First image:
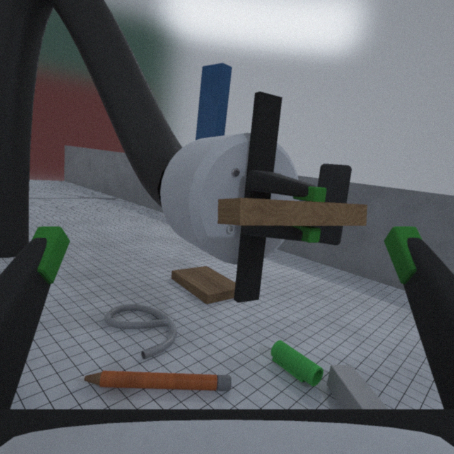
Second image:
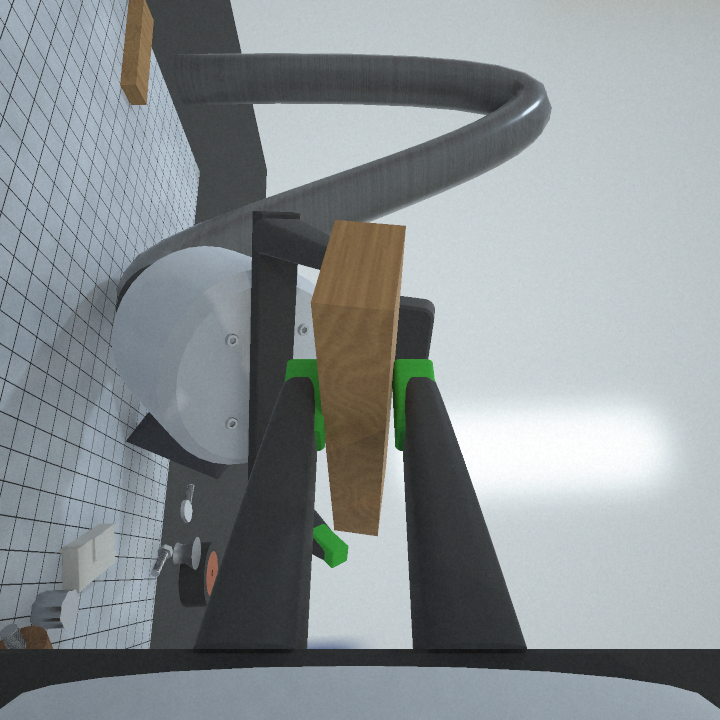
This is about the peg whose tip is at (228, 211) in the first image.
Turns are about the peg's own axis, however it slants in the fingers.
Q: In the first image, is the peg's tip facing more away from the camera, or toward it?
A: toward
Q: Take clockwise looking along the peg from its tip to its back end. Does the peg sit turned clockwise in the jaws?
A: no
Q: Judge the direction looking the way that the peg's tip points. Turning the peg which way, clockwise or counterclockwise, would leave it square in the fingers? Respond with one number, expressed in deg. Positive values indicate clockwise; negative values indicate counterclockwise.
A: -8
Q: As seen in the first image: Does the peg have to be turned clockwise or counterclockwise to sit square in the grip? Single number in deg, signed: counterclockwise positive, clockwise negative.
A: -8
